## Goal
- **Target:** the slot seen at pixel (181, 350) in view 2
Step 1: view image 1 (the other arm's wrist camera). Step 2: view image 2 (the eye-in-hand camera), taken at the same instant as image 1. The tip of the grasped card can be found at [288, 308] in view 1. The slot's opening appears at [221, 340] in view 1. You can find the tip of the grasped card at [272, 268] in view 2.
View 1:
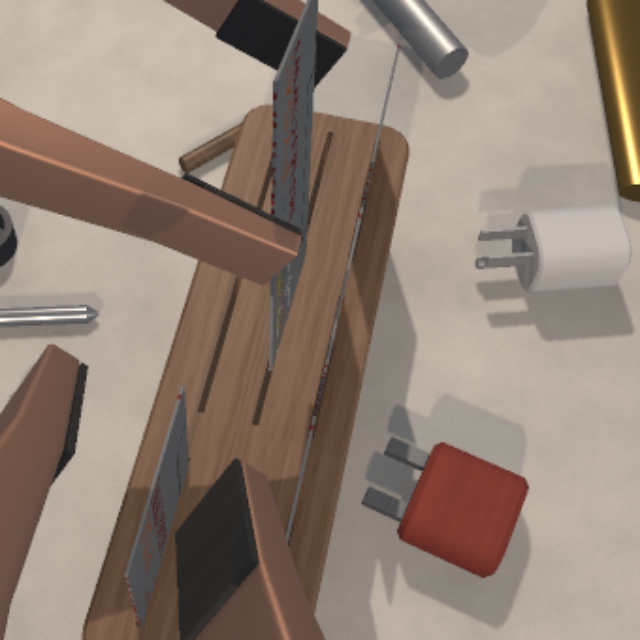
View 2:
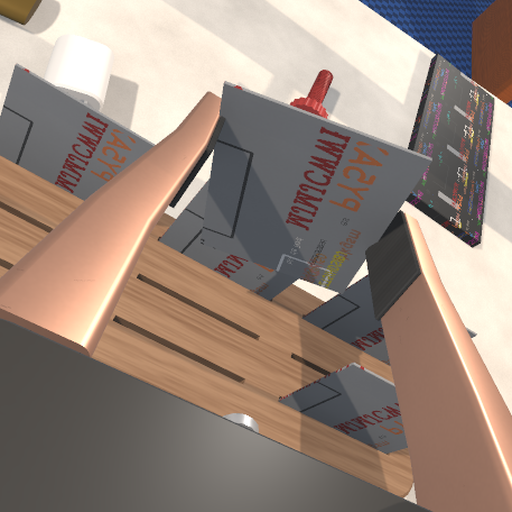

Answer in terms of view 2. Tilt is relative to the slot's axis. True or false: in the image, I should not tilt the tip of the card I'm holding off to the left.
False
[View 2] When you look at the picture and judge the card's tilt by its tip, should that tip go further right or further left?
The tip should go further left.
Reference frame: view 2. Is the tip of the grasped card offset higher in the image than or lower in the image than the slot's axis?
Higher
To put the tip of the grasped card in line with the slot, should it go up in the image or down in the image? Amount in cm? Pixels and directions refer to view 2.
Down, 1.94 cm
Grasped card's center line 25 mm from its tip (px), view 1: [290, 239]
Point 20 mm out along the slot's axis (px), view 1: [221, 309]
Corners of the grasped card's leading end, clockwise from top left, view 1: [302, 256], [305, 256], [272, 368], [269, 367]
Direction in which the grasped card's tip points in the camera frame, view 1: [0.03, 0.72, 0.69]
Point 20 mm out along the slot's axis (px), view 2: [202, 334]
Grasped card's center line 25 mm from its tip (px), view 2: [284, 236]
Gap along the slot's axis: 4.33 cm
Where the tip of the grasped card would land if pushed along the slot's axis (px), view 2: [222, 309]
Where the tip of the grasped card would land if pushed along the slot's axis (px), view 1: [279, 376]
